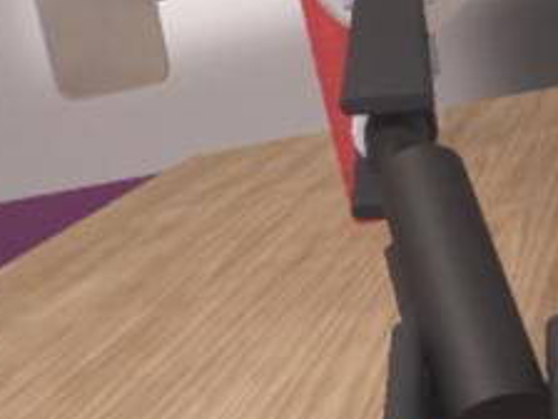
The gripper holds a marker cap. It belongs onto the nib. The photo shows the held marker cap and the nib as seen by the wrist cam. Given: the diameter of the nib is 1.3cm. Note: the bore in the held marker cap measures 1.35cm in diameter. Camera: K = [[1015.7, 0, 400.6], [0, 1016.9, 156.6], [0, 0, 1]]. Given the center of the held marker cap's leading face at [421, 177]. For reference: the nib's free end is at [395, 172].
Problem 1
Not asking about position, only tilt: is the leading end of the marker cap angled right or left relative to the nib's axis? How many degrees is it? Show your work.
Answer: Leading end at [421, 177]
50 mm back along its center line: [495, 408]
If it were straight, that would be at [431, 329]
The difference has a component of 64.1 px right
At about 7.16 px/mm, that's 64.1 / 7.16 = 9.0 mm
Its back end leans asin(9.0 / 50) = 10° that way, so its leading end points left
Answer: 10° left
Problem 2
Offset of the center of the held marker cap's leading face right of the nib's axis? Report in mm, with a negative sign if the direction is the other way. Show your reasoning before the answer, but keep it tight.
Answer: Leading end at [421, 177], nib at [395, 172]
Gap along the axis ≈ 4.0 mm
Pushed straight on, it lands at [420, 168]
Its miss has a component of 25.1 px right
Scale that way ≈ 5.43 px/mm
Offset = 25.1 / 5.43 = 4.6 mm
Answer: 4.6
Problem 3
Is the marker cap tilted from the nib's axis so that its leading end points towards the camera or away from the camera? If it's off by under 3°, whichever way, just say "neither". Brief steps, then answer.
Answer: Leading end at [421, 177]
50 mm back along its center line: [495, 408]
If it were straight, that would be at [431, 329]
The difference has a component of 96.3 px away from the camera
At about 5.99 px/mm, that's 96.3 / 5.99 = 16.1 mm
Its back end leans asin(16.1 / 50) = 19° that way, so its leading end points towards the camera
Answer: towards
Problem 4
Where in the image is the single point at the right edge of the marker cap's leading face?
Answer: [465, 170]
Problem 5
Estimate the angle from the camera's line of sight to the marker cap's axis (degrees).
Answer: 44
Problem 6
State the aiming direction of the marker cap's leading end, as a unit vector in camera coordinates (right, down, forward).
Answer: [-0.20, -0.65, 0.73]
